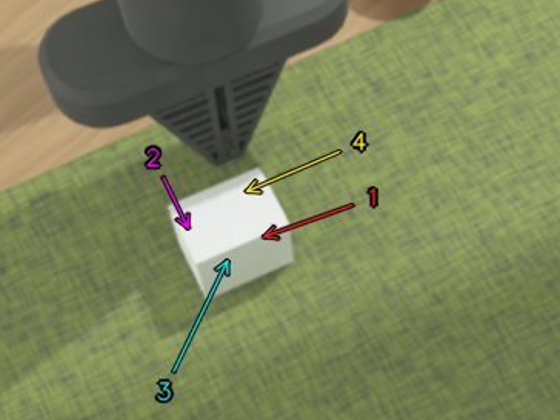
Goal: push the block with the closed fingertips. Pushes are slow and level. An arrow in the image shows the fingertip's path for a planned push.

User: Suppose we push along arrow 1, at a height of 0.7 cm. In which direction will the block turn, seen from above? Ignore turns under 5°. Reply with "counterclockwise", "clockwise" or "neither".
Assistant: neither
